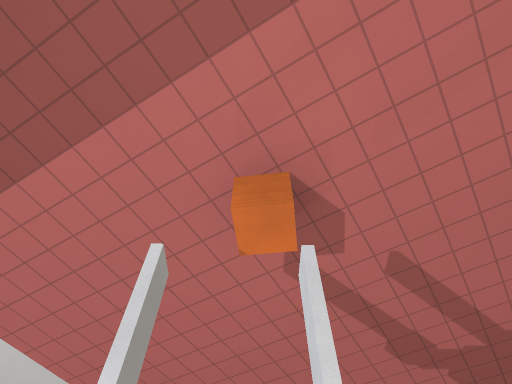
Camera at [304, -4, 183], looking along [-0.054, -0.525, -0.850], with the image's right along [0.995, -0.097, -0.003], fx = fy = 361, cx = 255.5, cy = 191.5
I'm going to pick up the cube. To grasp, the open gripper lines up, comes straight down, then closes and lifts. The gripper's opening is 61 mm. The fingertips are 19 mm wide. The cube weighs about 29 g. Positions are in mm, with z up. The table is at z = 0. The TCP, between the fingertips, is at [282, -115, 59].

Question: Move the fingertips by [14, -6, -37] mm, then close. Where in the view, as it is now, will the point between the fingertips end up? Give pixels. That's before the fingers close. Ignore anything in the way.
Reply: [263, 218]

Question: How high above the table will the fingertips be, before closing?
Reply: 21 mm

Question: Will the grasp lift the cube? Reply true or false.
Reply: true
